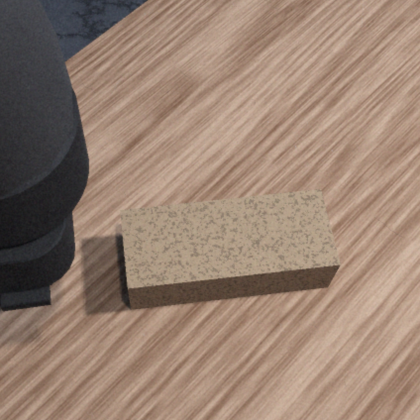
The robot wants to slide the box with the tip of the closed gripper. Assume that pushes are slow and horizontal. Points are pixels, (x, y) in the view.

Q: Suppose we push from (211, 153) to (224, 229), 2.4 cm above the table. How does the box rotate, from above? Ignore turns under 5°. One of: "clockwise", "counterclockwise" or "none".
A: none
